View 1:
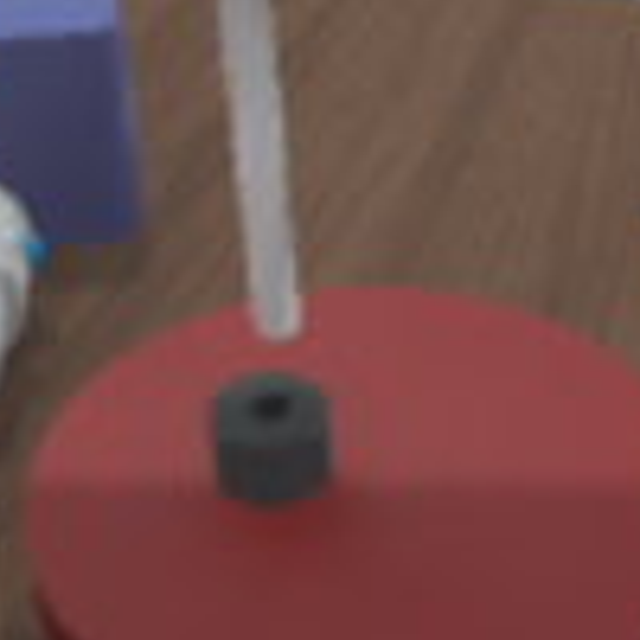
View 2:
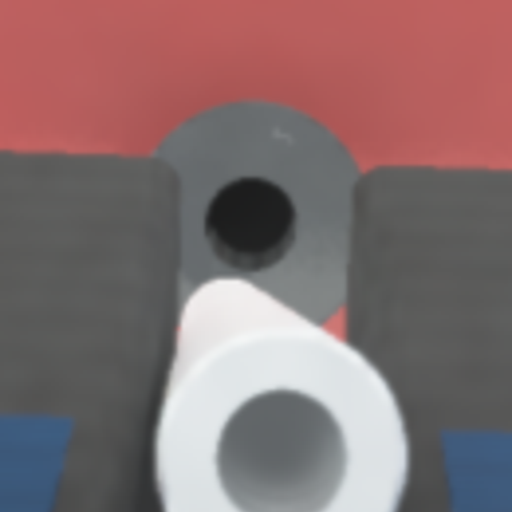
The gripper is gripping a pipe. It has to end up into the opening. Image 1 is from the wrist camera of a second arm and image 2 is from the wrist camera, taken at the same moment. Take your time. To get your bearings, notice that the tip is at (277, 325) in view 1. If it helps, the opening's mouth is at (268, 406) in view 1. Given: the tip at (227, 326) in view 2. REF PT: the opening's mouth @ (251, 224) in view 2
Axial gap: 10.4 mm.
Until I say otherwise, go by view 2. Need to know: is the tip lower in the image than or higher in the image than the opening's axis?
lower
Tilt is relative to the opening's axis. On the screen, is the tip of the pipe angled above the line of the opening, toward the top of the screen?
No
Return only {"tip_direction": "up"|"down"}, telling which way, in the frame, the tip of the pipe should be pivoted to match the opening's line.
{"tip_direction": "up"}
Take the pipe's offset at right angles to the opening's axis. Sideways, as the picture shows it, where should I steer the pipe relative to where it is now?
Further right
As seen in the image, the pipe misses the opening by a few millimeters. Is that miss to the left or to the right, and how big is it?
To the left, 2 mm
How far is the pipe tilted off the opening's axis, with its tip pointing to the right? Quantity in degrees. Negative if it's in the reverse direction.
-2
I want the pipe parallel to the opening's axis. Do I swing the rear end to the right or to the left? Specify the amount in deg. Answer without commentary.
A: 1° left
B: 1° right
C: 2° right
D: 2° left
D
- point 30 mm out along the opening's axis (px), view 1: (257, 238)
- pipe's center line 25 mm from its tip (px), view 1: (262, 186)
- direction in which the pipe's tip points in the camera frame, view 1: [0.06, 0.73, 0.68]
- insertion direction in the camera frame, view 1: [0.03, 0.77, 0.64]
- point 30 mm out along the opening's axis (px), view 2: (250, 250)
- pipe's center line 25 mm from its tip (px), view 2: (234, 343)
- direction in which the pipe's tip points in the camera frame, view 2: [-0.06, 0.23, 0.97]
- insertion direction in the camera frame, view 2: [-0.03, 0.16, 0.99]
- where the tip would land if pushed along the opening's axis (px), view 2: (229, 311)
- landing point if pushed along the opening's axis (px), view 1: (280, 380)
